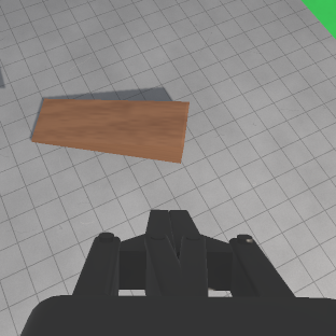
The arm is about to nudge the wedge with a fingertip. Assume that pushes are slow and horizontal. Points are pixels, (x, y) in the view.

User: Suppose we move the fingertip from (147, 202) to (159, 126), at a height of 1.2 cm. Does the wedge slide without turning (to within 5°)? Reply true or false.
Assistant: false
